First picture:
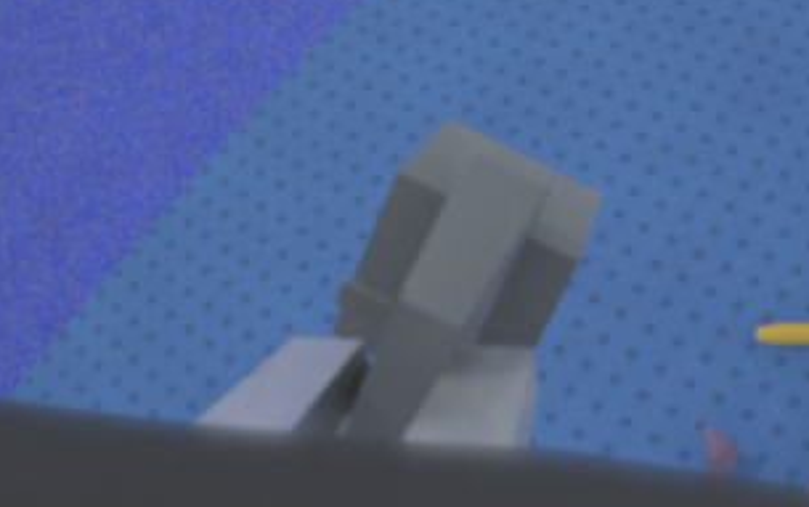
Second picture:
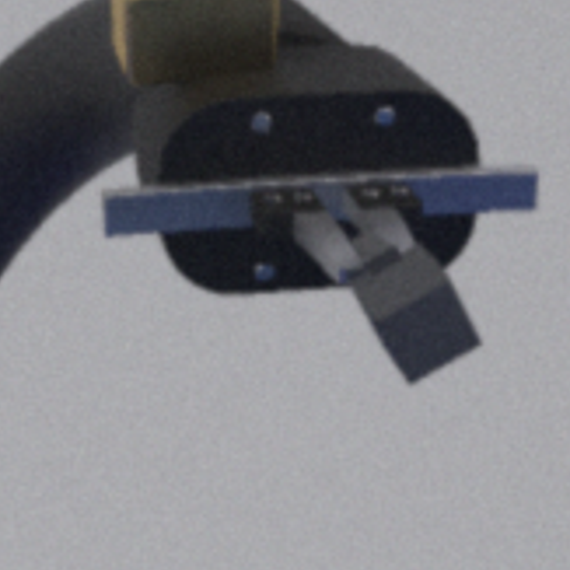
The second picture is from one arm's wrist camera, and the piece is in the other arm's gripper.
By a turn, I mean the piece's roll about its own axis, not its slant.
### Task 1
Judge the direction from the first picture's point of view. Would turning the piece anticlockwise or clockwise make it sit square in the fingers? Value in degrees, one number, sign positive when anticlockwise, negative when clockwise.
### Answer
28
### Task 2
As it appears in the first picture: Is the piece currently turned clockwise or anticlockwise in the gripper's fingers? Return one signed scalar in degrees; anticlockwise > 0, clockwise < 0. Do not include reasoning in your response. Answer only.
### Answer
-28
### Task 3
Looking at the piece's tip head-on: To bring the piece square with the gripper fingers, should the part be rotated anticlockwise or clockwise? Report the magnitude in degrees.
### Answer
28 degrees clockwise
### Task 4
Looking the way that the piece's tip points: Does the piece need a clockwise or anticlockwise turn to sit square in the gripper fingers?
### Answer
Anticlockwise
